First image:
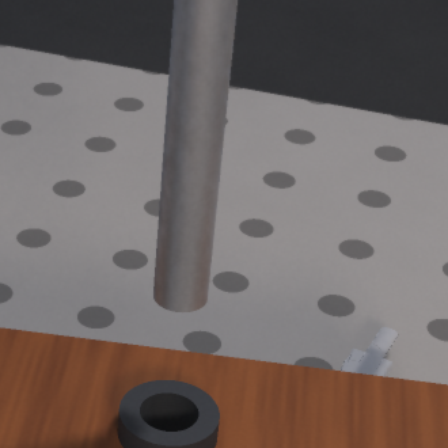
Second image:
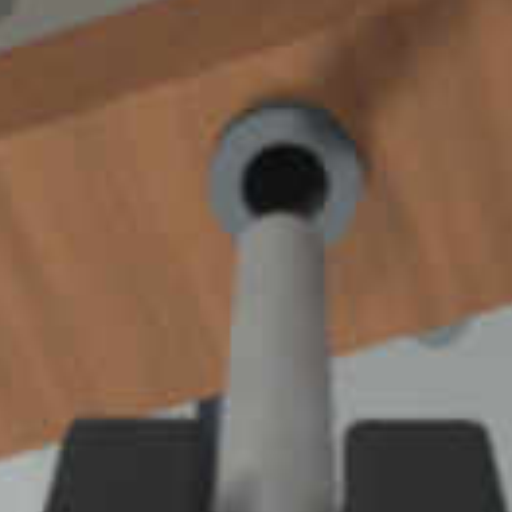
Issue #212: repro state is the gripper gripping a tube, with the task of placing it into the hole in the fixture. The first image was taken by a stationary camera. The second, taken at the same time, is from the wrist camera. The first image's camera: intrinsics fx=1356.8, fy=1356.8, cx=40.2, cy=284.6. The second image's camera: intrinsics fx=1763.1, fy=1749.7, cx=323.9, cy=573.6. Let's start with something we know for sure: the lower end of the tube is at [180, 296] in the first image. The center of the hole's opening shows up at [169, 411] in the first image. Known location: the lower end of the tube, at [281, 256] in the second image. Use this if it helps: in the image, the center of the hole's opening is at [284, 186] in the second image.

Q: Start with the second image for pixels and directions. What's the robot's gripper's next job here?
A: It's lined up and straight, so guide it straight in.
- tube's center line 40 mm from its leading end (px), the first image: [200, 61]
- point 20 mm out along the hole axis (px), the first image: [177, 315]
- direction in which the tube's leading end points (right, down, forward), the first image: [-0.01, 0.81, 0.58]
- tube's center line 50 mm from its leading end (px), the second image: [278, 480]
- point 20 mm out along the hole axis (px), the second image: [284, 244]
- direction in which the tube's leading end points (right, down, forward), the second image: [-0.02, -0.48, 0.88]
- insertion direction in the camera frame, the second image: [-0.02, -0.48, 0.88]
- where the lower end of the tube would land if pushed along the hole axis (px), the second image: [282, 185]
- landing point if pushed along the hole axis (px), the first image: [170, 412]

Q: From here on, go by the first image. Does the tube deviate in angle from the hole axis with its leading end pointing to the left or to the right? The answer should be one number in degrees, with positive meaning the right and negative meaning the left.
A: 0
